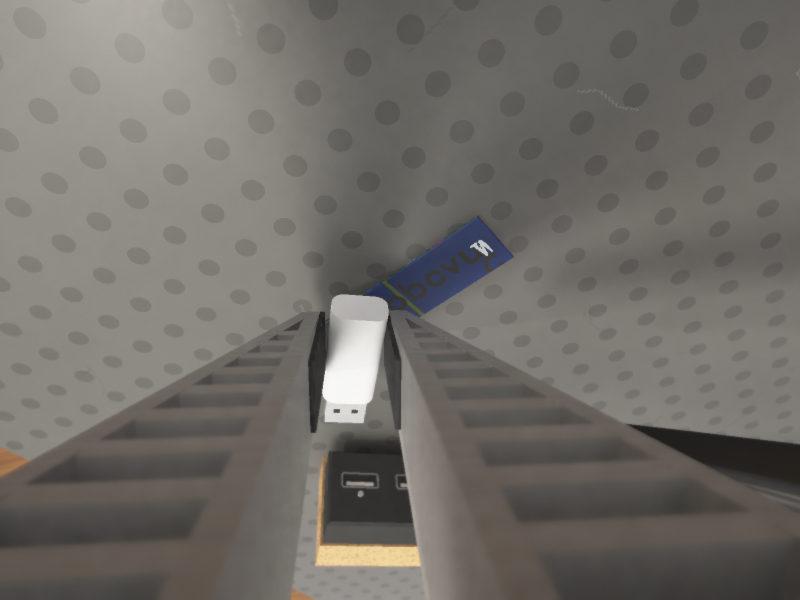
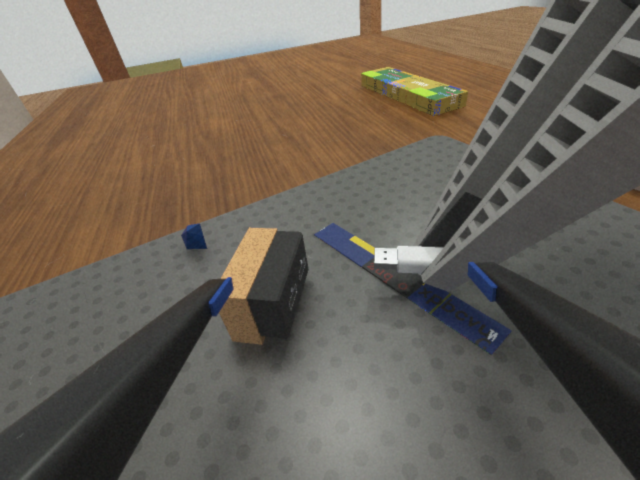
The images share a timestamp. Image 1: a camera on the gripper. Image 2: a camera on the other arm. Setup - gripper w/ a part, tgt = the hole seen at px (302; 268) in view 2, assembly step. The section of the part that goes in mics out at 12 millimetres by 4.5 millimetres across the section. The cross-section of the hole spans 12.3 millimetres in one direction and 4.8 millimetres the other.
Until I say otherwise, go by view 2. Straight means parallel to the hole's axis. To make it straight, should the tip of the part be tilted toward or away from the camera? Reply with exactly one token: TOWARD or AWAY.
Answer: AWAY

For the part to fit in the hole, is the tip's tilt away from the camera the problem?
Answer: No

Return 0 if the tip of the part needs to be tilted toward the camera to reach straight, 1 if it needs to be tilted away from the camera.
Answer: 1

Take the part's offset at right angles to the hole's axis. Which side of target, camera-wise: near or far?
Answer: Far.

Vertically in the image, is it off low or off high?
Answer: High

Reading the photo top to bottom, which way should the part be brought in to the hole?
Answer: Toward the bottom

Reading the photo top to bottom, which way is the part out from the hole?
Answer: Toward the top
